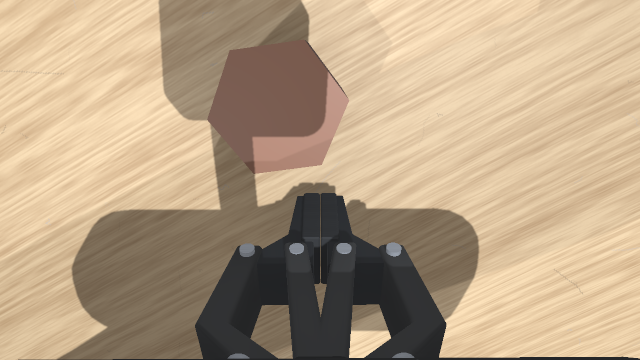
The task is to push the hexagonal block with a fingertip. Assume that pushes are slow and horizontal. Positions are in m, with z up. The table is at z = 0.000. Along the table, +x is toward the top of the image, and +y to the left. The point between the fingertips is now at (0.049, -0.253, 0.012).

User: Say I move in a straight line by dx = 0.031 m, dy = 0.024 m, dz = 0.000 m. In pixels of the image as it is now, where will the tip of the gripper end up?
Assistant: (255, 136)

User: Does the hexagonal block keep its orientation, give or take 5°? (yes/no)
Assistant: no
